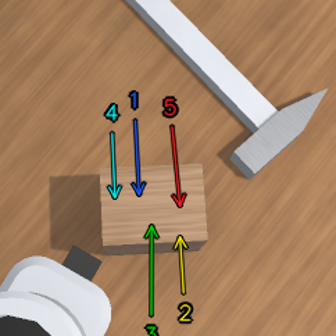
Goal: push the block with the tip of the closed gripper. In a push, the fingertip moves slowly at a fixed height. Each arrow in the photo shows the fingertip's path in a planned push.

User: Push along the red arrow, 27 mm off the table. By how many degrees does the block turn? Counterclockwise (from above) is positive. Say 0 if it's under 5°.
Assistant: -46

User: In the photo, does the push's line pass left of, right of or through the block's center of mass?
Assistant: Right of it

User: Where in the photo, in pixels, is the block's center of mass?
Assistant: (152, 212)
